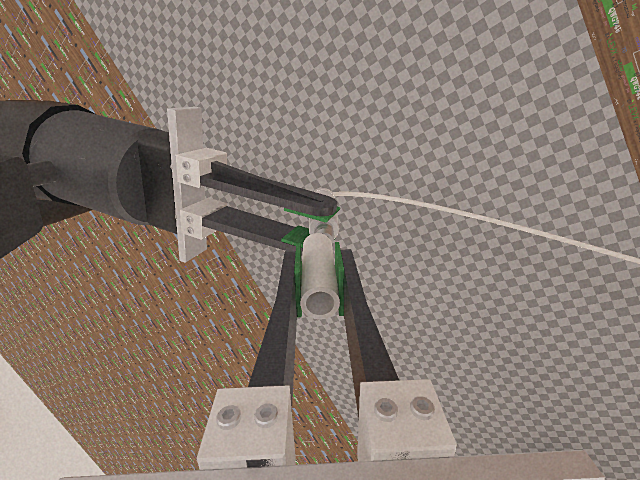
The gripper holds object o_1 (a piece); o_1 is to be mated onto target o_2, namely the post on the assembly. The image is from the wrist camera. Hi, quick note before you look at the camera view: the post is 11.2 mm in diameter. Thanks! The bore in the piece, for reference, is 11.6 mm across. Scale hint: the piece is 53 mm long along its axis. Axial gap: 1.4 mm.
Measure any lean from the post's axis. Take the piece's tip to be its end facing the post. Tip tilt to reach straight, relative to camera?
2° toward the camera.
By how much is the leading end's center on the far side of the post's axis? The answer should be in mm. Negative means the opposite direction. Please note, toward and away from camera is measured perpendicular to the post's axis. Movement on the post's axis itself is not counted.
3.0
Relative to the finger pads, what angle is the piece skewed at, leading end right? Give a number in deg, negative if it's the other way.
0
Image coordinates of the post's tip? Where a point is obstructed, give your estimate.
(324, 239)
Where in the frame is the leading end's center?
(317, 246)
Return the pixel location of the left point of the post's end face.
(316, 240)
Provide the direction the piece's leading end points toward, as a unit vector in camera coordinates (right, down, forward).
[-0.04, -0.42, 0.91]
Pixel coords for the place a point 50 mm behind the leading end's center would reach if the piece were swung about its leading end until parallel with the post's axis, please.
(318, 303)
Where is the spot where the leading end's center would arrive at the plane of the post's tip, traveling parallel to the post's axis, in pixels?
(317, 244)
